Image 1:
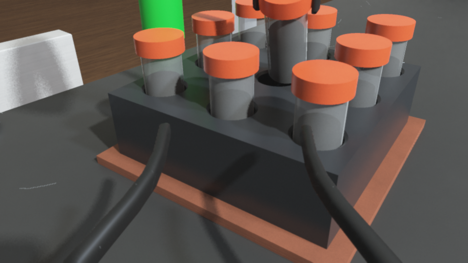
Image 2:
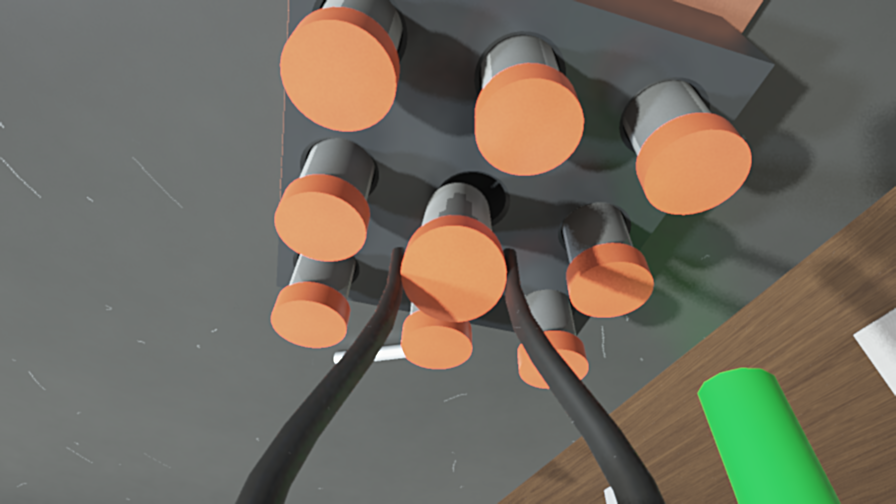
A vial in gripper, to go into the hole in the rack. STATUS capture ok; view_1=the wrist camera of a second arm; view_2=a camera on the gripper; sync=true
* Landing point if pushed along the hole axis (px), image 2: (458, 206)
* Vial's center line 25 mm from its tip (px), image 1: (286, 43)
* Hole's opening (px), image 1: (277, 77)
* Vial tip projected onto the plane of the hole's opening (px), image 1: (286, 77)
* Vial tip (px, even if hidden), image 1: (287, 71)
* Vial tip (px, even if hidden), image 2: (457, 213)
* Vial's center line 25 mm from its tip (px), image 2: (456, 232)
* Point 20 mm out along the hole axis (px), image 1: (278, 50)
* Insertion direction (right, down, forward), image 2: [0.02, -0.69, 0.73]
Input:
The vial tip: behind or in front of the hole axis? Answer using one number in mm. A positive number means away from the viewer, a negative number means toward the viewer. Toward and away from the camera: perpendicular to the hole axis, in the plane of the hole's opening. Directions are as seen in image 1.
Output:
1
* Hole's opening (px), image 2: (472, 202)
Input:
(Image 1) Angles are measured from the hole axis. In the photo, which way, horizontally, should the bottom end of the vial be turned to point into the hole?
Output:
Left
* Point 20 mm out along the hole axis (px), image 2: (473, 232)
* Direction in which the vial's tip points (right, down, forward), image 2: [0.03, -0.37, 0.93]
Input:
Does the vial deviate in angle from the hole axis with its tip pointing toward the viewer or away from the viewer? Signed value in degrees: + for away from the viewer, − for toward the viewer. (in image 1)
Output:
21
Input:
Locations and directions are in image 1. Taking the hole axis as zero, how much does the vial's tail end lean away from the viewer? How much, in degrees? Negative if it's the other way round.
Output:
-21
